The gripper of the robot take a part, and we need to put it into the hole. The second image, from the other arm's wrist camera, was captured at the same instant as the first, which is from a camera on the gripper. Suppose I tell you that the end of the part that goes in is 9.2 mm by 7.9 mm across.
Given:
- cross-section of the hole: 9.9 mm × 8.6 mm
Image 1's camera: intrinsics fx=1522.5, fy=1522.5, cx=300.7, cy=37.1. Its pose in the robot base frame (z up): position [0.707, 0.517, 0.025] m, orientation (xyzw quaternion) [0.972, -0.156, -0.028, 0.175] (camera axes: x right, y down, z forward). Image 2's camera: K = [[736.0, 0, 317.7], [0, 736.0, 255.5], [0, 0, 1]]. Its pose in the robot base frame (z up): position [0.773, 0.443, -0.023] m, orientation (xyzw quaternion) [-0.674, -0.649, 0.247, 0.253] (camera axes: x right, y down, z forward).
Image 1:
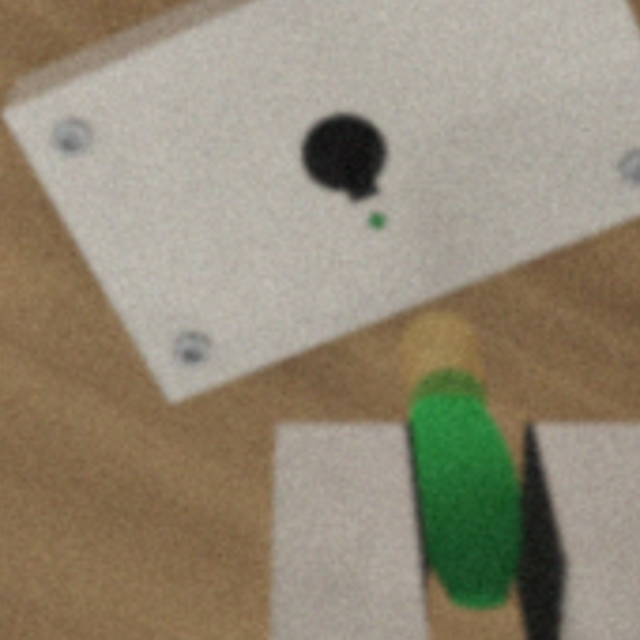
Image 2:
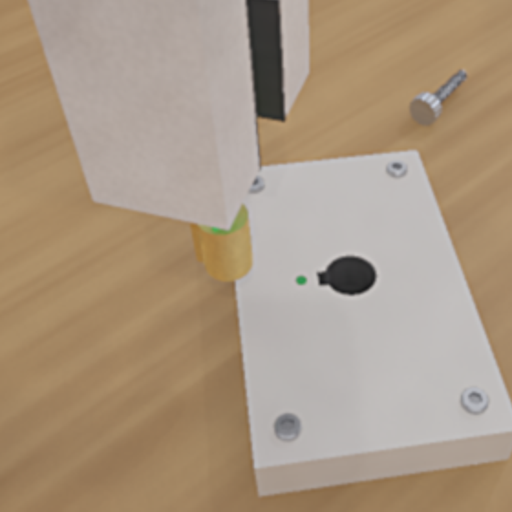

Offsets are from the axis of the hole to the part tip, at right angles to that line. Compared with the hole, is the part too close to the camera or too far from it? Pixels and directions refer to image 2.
Too close
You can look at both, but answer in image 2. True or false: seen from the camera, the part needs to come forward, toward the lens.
False
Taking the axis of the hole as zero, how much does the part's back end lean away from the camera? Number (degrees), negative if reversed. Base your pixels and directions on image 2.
0
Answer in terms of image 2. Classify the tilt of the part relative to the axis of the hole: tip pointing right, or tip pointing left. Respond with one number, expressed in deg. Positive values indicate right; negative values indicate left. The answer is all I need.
0
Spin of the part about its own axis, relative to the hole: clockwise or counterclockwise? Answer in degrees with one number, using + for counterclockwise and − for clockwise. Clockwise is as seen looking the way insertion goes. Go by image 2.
-25
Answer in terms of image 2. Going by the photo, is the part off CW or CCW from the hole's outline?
It's off 25° CW.
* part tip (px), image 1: (438, 343)
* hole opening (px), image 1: (344, 153)
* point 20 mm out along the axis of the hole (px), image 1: (349, 242)
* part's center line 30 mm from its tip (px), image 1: (468, 528)
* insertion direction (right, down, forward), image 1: [0.00, -0.35, 0.94]
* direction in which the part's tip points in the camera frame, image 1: [0.00, -0.35, 0.94]
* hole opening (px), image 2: (350, 275)
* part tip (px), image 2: (229, 263)
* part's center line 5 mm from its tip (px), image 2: (226, 243)
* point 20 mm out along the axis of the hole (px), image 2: (354, 192)
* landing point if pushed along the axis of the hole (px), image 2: (234, 295)
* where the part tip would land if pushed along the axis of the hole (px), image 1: (432, 302)
